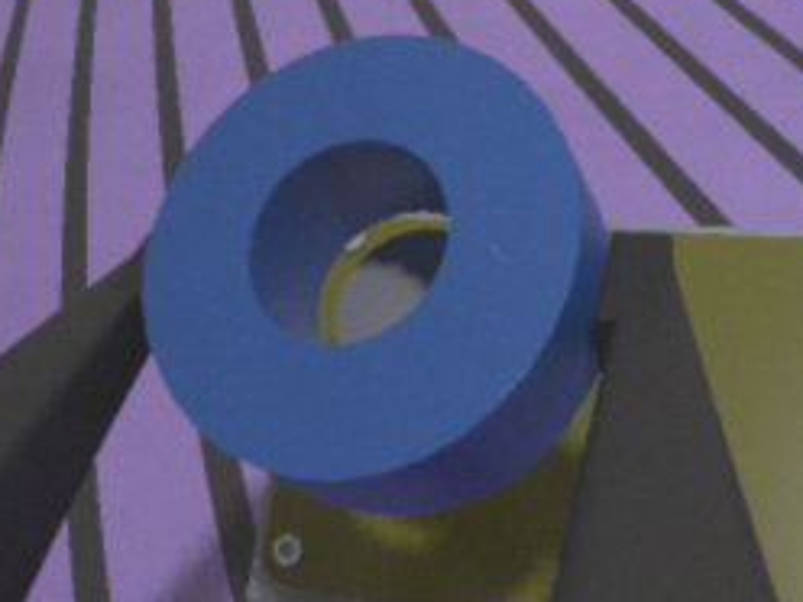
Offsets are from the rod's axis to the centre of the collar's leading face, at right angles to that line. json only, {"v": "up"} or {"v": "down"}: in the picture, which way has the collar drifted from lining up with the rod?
{"v": "down"}
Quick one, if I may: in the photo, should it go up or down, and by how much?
Up, 1.3 mm
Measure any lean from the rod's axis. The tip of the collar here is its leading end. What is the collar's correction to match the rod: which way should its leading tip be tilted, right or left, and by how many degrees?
Left, 3 degrees
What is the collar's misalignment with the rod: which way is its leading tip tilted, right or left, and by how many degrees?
Right, 3 degrees
